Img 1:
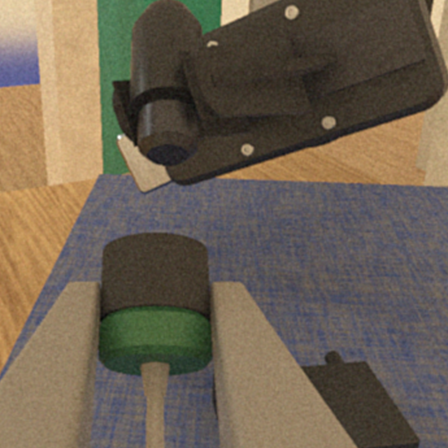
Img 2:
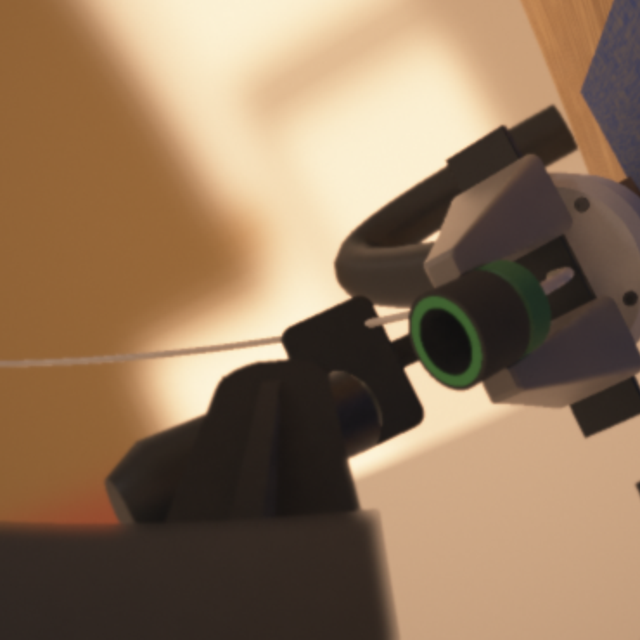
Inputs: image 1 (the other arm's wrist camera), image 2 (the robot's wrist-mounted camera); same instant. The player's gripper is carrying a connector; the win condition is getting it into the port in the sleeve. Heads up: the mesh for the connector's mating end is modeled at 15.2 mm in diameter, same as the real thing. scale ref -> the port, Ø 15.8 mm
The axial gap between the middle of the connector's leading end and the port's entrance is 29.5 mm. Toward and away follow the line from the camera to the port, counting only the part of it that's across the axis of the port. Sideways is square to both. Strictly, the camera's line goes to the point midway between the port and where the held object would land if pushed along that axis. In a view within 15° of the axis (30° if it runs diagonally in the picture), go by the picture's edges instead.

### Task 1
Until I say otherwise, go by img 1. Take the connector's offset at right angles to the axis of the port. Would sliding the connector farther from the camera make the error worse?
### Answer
Yes

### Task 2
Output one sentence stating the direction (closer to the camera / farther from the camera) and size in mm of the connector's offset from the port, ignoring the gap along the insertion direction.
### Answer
The connector is 7.1 mm farther from the camera.

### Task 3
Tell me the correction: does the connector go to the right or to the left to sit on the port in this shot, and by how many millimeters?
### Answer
To the left, 3.0 millimeters

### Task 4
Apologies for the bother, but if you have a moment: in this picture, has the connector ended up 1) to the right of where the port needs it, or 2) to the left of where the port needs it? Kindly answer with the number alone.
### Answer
1

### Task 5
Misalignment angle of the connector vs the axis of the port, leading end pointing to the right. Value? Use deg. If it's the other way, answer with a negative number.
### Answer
0

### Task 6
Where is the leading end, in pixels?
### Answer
(167, 155)

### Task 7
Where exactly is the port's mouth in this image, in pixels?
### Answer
(155, 254)

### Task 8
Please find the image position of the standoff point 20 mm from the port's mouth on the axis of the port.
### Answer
(155, 174)

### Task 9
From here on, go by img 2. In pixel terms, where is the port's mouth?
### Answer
(445, 342)

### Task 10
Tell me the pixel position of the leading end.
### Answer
(361, 404)

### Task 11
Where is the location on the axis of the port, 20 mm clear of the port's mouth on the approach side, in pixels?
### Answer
(374, 377)

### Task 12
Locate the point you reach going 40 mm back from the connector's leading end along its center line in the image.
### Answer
(164, 499)

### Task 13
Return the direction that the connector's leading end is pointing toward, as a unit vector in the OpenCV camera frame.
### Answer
[0.75, -0.21, 0.62]

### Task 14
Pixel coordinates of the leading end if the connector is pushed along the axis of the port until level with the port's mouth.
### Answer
(471, 346)

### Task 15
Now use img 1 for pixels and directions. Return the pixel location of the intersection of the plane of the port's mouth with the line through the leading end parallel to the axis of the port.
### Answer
(168, 265)
